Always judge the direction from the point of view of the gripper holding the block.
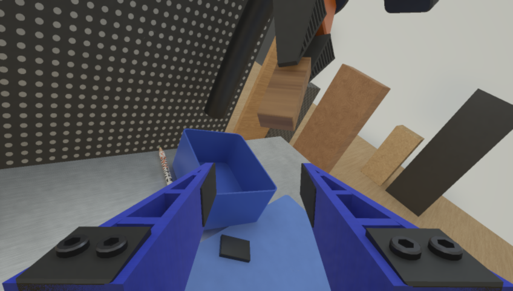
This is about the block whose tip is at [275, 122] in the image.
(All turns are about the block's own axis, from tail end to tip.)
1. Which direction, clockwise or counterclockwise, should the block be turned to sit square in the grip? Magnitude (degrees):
12 degrees clockwise
